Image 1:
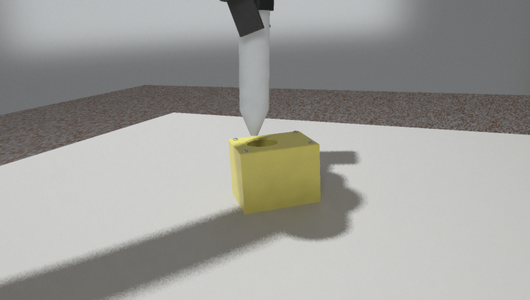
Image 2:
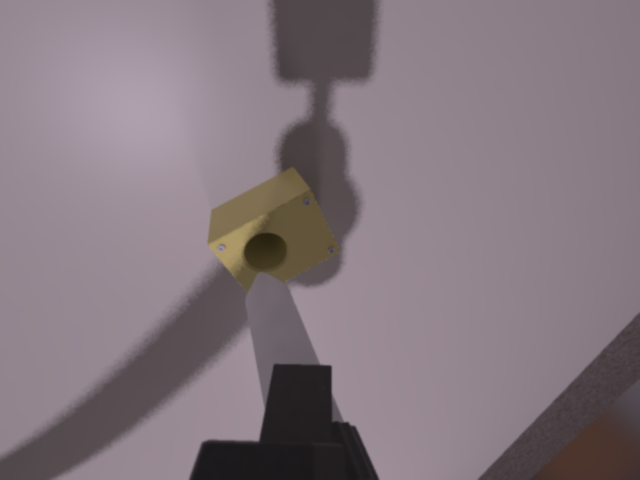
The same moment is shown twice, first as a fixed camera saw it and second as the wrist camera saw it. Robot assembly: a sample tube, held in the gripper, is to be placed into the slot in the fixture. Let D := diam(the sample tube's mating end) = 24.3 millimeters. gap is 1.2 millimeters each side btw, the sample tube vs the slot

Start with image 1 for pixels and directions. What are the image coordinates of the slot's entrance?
(262, 142)
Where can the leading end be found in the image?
(254, 135)
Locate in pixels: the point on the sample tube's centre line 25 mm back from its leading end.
(254, 105)
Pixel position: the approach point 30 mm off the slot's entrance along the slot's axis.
(260, 107)
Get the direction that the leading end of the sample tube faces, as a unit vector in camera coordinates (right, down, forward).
[-0.01, 0.96, 0.27]
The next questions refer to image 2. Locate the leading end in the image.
(261, 276)
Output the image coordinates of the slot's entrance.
(266, 252)
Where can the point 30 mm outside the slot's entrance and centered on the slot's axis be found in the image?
(273, 281)
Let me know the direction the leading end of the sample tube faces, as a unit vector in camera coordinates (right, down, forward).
[-0.34, -0.43, 0.84]
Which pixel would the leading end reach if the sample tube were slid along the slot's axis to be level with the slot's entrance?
(260, 267)
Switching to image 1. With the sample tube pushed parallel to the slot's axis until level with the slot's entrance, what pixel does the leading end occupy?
(254, 145)
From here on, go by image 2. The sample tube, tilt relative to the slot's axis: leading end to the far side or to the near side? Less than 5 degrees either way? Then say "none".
none
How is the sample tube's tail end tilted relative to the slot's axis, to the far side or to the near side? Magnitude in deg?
near side, 1 degree
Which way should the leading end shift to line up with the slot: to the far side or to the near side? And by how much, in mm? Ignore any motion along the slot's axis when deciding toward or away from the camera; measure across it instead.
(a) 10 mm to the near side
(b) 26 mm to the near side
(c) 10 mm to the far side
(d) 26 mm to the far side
a
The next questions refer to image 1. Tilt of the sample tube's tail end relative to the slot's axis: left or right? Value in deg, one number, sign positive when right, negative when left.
+4
